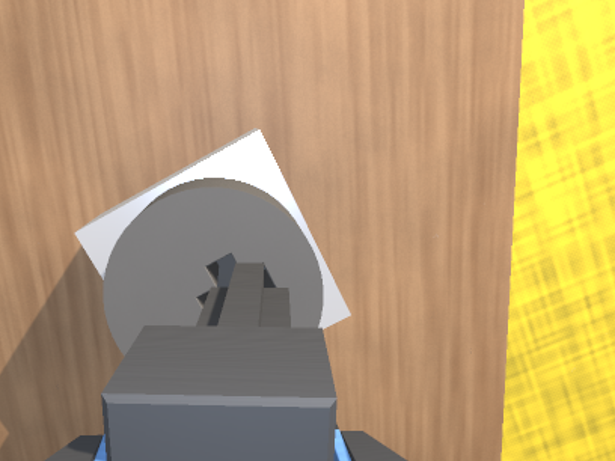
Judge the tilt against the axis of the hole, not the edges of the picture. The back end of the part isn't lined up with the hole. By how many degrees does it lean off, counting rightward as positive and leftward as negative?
-4°
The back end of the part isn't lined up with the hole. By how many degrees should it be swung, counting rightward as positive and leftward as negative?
+4°
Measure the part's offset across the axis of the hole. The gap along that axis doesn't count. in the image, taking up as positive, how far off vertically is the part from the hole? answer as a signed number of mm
+0.8 mm
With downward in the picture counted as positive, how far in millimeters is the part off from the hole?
-0.8 mm
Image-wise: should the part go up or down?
Down
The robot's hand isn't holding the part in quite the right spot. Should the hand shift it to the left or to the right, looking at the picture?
It should shift it to the left.
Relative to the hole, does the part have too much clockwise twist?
Yes.
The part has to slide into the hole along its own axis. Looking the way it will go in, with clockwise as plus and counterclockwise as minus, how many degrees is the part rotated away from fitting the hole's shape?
+28°
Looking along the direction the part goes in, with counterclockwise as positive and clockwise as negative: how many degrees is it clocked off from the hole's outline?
-28°
